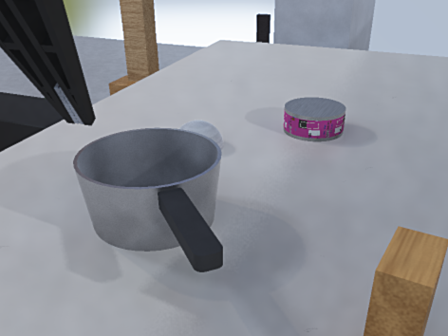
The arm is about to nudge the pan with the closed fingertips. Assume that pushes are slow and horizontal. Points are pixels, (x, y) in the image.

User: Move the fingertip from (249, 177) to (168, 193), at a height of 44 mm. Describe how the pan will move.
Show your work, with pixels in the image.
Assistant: In the image, it goes mostly left.
The center of mass is at (153, 196). Projected to the push's height, it's at (152, 180).
The push's line passes below the center of mass.
Pushing left, below the center of mass, turns it clockwise.
Answer: It slides, and turns clockwise by about 30° (seen from above).
